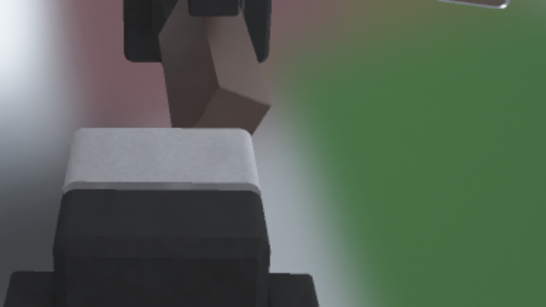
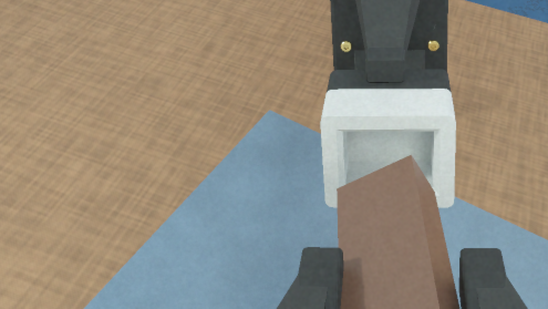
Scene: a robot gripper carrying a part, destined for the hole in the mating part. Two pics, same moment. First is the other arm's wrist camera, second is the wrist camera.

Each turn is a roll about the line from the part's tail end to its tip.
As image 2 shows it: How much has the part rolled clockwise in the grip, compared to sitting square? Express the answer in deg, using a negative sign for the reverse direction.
-26

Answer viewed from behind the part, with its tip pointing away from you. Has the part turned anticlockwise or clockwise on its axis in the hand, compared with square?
Anticlockwise

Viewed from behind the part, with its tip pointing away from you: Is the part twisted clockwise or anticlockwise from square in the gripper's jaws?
Anticlockwise

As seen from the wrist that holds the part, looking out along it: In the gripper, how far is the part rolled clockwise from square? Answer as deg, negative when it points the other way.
-26
